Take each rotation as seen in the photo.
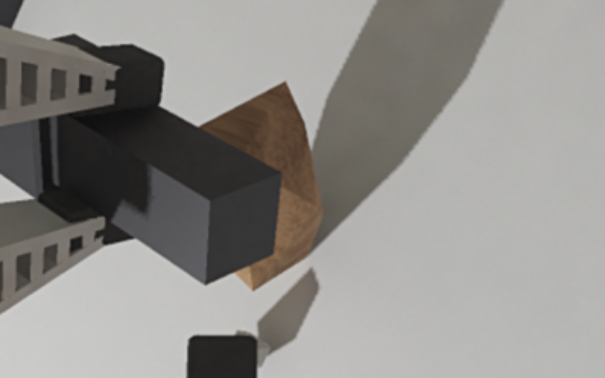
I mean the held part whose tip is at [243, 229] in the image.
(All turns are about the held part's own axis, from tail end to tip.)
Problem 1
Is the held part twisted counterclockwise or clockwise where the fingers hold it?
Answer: counterclockwise
